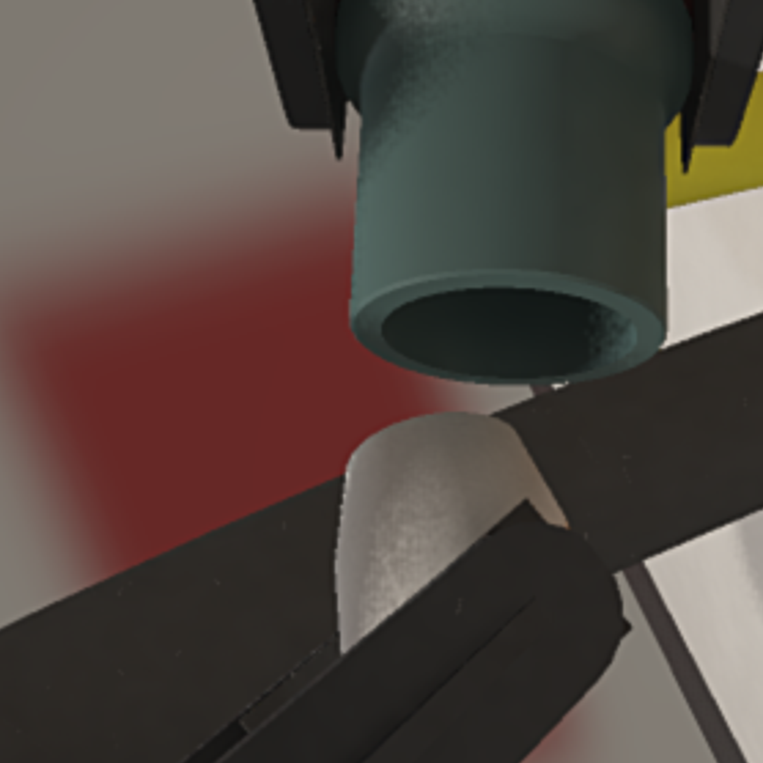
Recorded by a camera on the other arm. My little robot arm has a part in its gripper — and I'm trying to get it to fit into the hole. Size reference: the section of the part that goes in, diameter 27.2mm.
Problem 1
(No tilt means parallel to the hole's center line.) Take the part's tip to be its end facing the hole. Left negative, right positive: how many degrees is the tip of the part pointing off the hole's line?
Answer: -12°
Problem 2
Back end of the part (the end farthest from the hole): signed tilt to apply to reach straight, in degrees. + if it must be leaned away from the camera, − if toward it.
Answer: 17°
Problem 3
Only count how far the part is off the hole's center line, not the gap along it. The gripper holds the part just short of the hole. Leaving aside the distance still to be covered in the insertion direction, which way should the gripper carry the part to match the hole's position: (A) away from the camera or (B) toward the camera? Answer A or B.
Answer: B
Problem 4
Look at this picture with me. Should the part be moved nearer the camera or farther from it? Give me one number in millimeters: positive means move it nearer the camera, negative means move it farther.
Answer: +17 mm
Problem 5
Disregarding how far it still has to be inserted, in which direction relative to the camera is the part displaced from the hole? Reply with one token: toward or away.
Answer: away
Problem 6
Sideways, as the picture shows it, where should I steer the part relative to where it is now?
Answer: Further right
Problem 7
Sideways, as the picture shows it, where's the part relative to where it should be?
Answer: Too far left
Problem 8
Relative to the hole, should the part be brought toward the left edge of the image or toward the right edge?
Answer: It should be brought toward the right edge.
